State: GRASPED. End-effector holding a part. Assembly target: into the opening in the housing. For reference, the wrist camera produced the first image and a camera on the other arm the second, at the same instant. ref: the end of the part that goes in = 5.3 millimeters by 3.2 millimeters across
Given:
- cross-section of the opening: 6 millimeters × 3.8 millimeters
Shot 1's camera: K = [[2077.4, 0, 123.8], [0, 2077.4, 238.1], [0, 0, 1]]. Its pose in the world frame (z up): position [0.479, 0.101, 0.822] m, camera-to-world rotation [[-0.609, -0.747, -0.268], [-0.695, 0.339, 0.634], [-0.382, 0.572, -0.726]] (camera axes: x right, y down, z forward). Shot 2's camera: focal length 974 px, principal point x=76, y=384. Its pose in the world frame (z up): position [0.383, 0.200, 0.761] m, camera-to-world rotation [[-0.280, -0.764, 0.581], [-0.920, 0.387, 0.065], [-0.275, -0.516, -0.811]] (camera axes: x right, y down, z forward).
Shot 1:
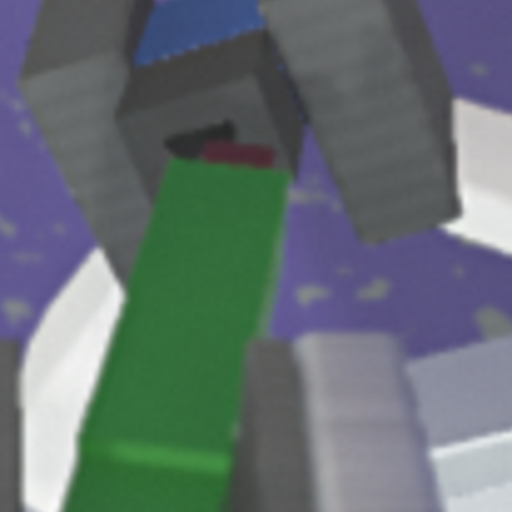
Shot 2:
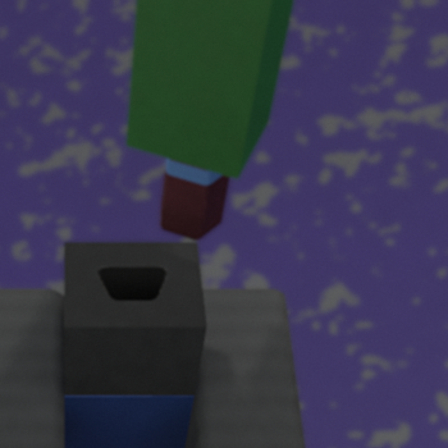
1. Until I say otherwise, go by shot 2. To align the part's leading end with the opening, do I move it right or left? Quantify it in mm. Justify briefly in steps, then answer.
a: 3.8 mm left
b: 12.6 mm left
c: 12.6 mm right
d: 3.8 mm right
Tip at x=185, y=224, opening at x=133, y=283
Gap along the axis ≈ 6.2 mm
Pushed straight in, it lands at x=178, y=275
Its miss has a component of 44.4 px right
Scale that way ≈ 11.67 px/mm
Offset = 44.4 / 11.67 = 3.8 mm
So: a
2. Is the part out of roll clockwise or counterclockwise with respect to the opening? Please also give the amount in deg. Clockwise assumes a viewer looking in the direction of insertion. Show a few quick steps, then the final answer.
Across its tip, its midline runs from x=155, y=214 to x=216, y=233
Matched to the opening, that would run from x=153, y=223 to x=217, y=224
So it's rolled about 25° clockwise
So: Clockwise, 25°
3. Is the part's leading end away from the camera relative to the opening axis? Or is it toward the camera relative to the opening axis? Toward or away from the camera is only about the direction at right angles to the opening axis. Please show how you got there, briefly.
Shot 2: tip at x=185, y=224, opening at x=133, y=283
Shot 1: tip at x=239, y=161, opening at x=205, y=150
Let g be the gap along the axis, d the offset away from shot 2's camera, and s the offset to the right in shot 2
s ≈ 3.8 mm
In shot 2 it looks 5.1 mm out along the axis: 0.66 g + 0.75 d - 0.03 s = 5.1
In shot 1 it looks 0.1 mm out along the axis: 0.45 g - 0.79 d - 0.4 s = 0.1
Solving: g = 6.2 mm, d = 1.5 mm
So: Away
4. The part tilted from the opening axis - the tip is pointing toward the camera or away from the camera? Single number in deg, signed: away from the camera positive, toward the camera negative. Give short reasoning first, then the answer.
If it were straight, the part would be seen about 45° from end-on
It's seen about 48° from end-on
Its rear end leans 48 - 45 = 3° away from the camera, so its tip points toward the camera
So: -3
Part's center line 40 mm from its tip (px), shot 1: x=166, y=436
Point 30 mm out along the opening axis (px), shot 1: x=152, y=350
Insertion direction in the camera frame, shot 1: [0.15, -0.48, 0.87]
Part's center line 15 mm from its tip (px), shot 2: x=208, y=61
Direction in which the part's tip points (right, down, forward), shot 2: [-0.02, 0.62, 0.79]
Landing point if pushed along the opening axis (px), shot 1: x=248, y=126
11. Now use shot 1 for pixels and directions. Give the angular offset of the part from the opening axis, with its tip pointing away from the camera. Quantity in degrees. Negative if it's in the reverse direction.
3
